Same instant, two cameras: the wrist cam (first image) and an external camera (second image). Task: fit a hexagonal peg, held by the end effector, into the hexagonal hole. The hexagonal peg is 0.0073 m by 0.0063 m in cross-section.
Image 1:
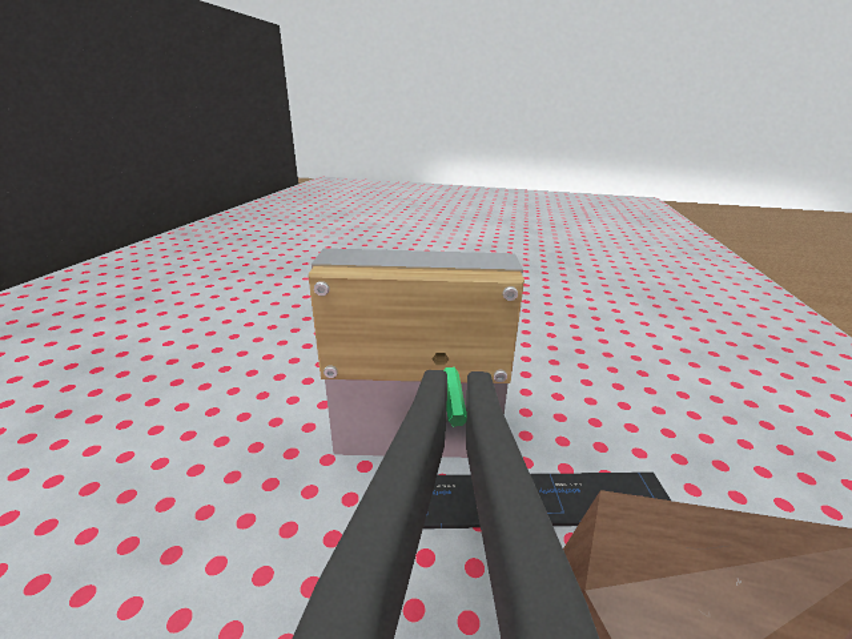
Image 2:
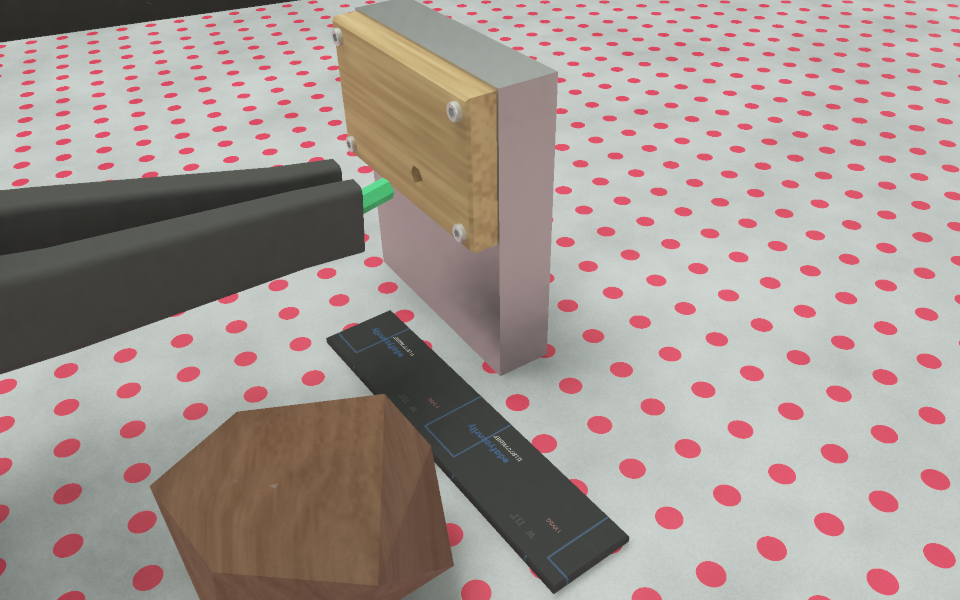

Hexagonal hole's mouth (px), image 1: (440, 359)
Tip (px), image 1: (449, 372)
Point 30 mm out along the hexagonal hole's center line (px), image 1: (441, 402)
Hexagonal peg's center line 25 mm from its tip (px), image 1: (457, 418)
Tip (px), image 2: (388, 187)
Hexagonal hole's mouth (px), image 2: (416, 176)
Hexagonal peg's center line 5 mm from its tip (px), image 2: (375, 194)
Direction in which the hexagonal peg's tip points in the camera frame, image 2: [0.77, -0.50, 0.41]
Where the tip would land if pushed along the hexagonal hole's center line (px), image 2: (422, 176)
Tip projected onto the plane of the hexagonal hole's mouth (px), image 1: (449, 356)
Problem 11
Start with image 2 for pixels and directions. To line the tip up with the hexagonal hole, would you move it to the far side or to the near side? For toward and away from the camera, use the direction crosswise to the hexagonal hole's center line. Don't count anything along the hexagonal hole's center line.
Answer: Far side
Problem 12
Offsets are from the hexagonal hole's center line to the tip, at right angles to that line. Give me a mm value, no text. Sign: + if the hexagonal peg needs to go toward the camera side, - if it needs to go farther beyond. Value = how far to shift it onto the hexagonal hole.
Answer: -4.0
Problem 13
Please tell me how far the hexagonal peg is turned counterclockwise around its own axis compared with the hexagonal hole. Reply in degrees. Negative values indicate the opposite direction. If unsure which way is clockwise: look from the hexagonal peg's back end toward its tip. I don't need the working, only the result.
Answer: 2
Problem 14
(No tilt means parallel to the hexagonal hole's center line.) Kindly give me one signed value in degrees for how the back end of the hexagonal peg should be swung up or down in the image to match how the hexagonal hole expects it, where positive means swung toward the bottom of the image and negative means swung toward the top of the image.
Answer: -9°
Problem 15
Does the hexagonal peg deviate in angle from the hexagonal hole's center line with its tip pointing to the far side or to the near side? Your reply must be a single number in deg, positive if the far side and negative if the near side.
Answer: 1
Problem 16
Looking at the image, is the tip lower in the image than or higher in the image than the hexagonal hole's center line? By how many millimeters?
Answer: Lower, 0.6 mm
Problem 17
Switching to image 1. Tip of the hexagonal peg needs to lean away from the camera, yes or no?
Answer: Yes
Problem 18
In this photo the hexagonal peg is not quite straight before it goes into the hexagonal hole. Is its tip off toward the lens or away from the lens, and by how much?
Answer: Toward the lens, 8°
